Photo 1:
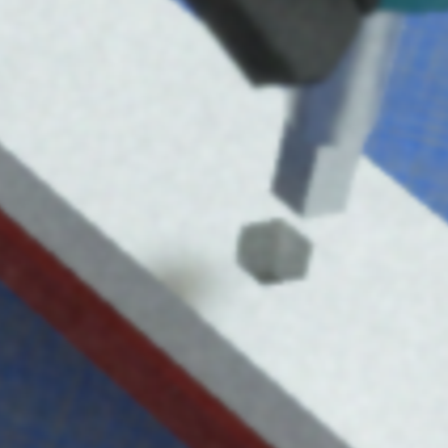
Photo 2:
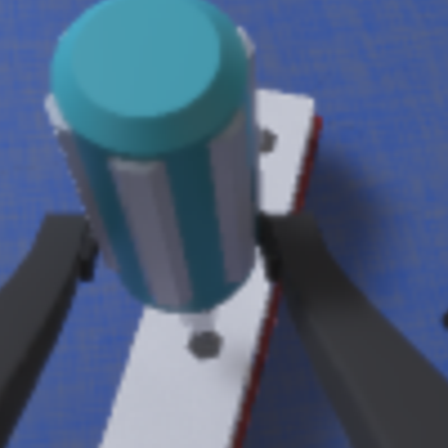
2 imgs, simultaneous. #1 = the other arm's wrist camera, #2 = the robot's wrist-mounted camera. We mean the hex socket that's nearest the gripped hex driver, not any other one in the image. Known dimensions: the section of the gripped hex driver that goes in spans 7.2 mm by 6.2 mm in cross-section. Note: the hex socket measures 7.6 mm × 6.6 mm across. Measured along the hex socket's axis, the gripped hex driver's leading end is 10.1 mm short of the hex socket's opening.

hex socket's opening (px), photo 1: (273, 251)
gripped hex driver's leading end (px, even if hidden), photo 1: (310, 188)
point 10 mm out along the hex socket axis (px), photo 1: (288, 181)
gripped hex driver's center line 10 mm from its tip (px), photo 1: (330, 108)
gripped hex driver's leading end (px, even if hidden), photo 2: (199, 317)
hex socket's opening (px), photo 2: (205, 343)
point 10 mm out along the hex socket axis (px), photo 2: (201, 327)
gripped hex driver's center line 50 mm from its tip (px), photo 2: (175, 201)
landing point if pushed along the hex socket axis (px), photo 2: (203, 334)
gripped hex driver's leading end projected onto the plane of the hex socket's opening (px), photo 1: (294, 259)

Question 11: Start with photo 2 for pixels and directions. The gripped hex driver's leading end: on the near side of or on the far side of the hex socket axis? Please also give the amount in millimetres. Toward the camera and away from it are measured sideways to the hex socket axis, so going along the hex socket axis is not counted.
far side, 1.9 mm

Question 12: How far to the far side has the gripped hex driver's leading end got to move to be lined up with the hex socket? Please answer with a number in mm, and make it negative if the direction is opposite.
-1.9

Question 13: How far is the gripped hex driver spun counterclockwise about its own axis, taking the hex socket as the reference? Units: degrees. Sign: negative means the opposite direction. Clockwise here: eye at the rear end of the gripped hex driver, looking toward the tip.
0

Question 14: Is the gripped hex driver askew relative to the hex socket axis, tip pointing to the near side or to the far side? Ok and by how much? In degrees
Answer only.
0°
